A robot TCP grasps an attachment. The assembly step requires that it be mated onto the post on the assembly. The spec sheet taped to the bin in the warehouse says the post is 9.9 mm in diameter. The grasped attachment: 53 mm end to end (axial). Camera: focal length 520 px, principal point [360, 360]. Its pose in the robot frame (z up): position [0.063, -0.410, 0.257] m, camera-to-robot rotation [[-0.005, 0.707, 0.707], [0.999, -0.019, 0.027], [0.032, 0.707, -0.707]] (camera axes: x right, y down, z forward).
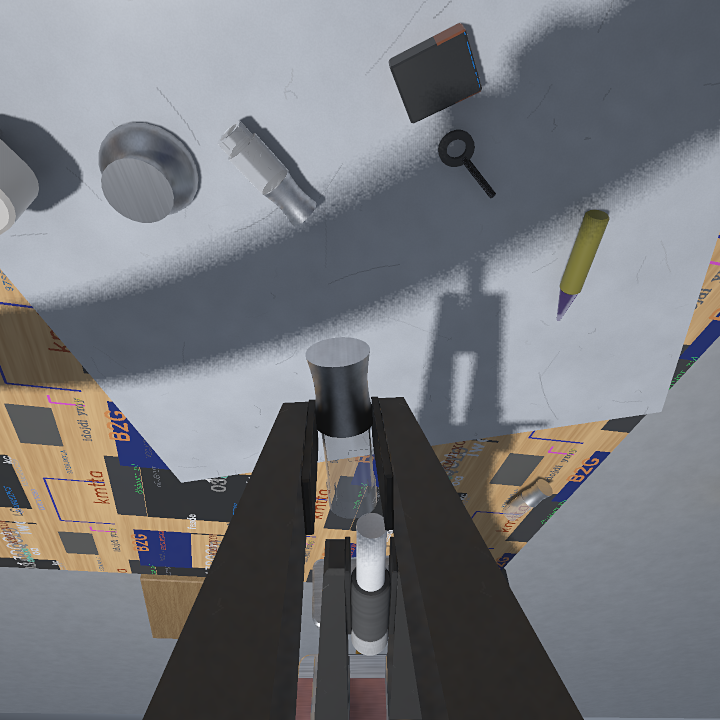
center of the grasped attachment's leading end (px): [353, 501]
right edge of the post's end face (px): [387, 525]
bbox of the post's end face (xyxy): [356, 512, 387, 538]
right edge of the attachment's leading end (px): [377, 500]
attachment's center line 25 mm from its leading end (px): [346, 436]
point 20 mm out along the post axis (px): [372, 482]
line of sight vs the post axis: 38 degrees
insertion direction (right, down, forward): [0.00, 0.82, 0.57]
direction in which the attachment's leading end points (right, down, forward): [0.07, 0.88, 0.47]
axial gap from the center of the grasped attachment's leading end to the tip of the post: 9 mm
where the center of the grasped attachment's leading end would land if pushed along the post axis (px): [353, 520]

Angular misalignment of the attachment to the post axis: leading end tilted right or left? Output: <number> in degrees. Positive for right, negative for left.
4

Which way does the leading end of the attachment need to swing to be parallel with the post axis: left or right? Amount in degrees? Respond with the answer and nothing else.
4 degrees left

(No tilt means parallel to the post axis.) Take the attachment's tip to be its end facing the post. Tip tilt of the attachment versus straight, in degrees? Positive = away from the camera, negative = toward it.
-7°

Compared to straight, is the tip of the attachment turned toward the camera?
Yes

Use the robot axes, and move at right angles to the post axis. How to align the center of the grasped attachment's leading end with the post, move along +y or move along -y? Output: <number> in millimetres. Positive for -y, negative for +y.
-6

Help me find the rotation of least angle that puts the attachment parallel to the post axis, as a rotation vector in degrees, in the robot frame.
[1, 7, -4]

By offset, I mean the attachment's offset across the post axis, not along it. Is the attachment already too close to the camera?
No

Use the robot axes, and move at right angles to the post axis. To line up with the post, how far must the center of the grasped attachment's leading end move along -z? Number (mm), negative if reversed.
-2

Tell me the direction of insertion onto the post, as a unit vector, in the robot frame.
[0.98, 0.00, 0.18]
